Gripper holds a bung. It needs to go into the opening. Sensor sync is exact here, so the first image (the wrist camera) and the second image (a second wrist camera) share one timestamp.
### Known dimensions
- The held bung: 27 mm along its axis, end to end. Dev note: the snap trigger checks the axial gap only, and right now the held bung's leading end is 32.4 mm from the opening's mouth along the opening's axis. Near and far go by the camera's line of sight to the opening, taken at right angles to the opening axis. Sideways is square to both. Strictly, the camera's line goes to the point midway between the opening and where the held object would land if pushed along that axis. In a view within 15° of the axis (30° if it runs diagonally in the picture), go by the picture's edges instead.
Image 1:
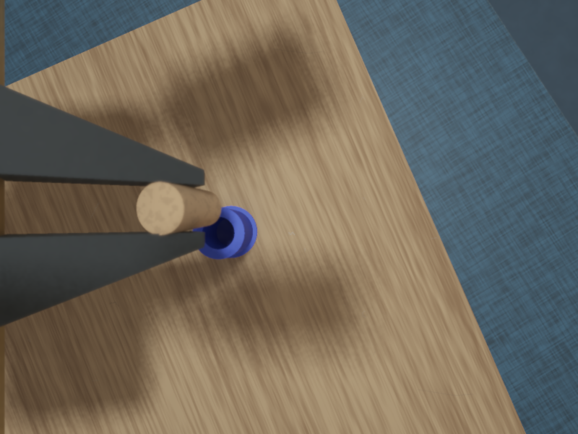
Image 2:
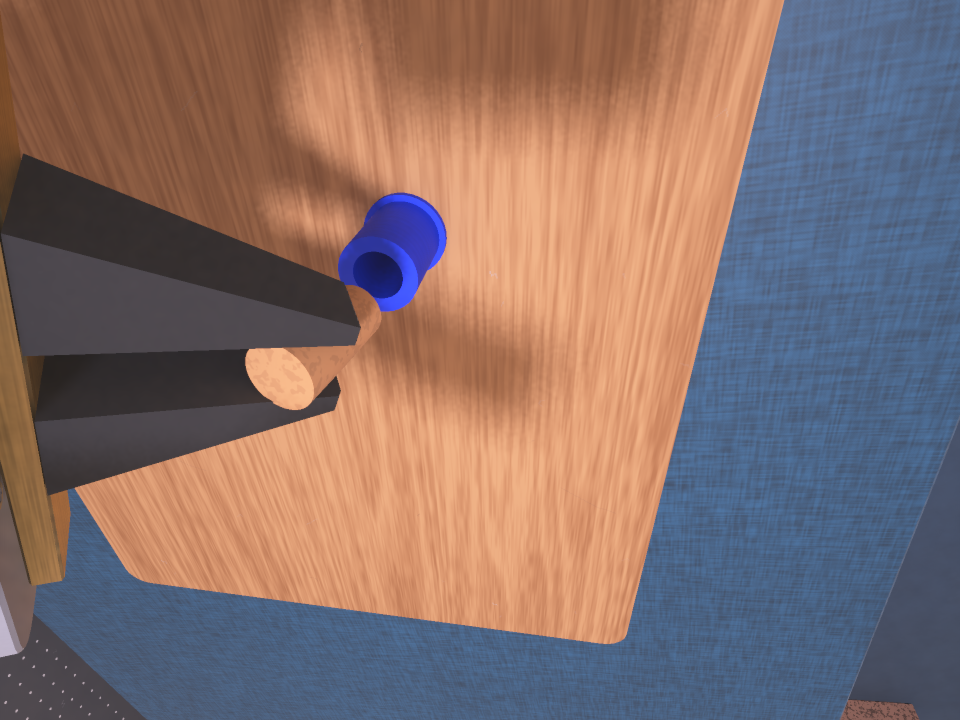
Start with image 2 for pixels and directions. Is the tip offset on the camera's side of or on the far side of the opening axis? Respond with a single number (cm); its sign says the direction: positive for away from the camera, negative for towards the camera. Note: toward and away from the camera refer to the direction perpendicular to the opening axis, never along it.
-0.97
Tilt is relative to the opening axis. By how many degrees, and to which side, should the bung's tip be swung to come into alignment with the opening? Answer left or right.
10 degrees, left
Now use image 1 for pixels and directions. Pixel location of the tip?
(204, 208)
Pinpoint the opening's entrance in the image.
(218, 233)
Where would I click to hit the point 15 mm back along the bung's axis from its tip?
(182, 208)
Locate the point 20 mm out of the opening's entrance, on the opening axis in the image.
(206, 234)
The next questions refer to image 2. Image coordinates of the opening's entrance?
(377, 275)
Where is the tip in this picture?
(356, 310)
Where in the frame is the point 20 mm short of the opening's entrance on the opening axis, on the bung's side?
(353, 311)
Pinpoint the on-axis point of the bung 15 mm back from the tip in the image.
(318, 343)
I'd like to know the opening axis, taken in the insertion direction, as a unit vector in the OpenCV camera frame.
[0.15, -0.57, 0.81]
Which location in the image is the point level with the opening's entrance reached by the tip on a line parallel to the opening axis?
(395, 251)
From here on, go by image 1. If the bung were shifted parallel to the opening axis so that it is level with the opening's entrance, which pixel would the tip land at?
(224, 211)
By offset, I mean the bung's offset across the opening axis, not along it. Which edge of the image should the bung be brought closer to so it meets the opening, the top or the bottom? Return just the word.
bottom
